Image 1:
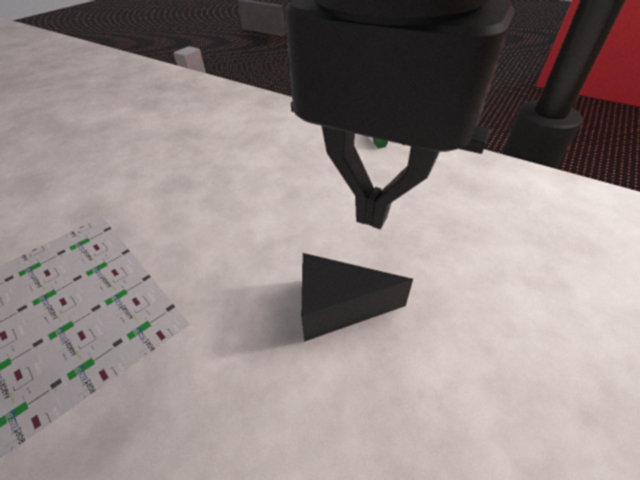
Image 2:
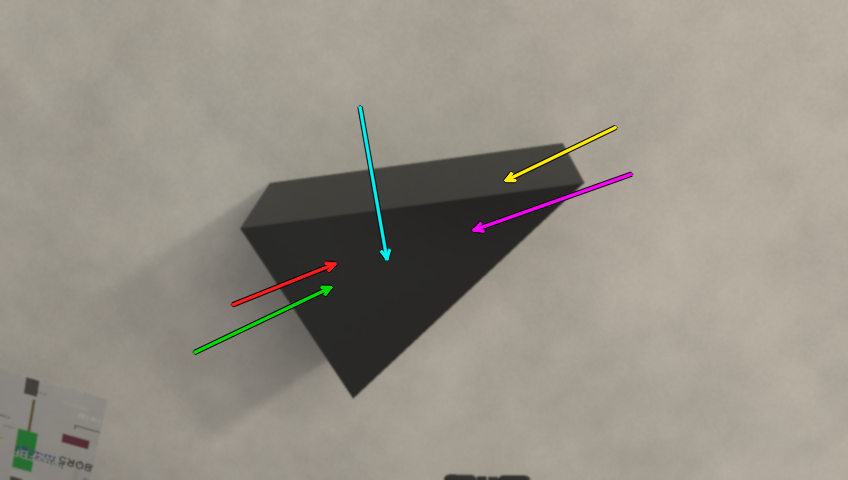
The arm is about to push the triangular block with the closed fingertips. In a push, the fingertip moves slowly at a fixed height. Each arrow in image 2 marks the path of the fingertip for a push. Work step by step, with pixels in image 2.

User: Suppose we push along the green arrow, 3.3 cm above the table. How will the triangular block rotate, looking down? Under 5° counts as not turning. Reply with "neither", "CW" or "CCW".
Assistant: Center of mass: (393, 247)
Path: (195, 352) to (330, 287)
Looking along the push, its line passes 0.1 cm left of the center of mass.
That leaves almost no lever to turn it.
Answer: neither
